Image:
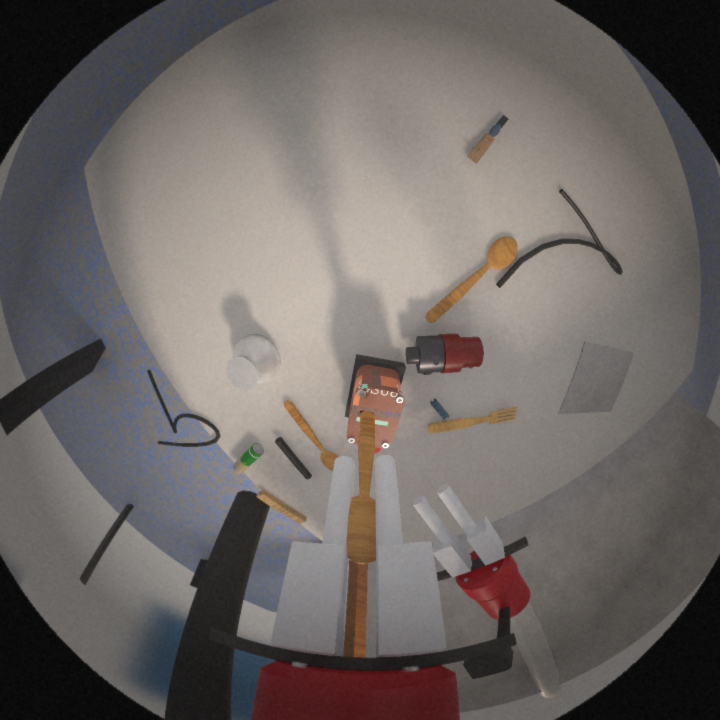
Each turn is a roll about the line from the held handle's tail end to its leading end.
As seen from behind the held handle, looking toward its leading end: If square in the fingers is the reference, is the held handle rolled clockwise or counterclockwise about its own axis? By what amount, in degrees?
16 deg clockwise
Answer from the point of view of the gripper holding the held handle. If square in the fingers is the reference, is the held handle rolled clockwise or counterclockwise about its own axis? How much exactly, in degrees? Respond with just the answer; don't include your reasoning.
16 deg clockwise
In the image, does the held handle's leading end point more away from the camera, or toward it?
away
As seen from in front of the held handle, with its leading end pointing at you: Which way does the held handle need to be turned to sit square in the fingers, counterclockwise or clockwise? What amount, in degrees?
16 deg clockwise
